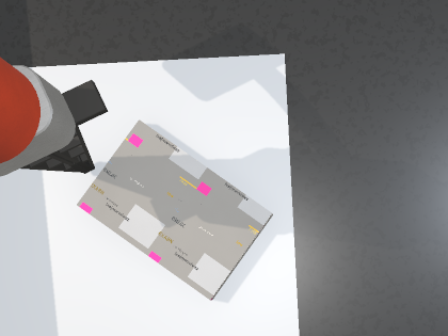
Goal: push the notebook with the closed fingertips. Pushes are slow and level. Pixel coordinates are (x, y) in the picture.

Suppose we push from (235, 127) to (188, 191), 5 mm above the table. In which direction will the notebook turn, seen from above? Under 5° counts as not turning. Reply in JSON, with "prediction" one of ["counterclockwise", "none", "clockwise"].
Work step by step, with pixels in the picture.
In the picture, it goes mostly down.
The center of mass is at (175, 209).
The push's line passes through the center of mass.
Pushing down, through the center of mass, slides it with almost no turn.
Answer: {"prediction": "none"}
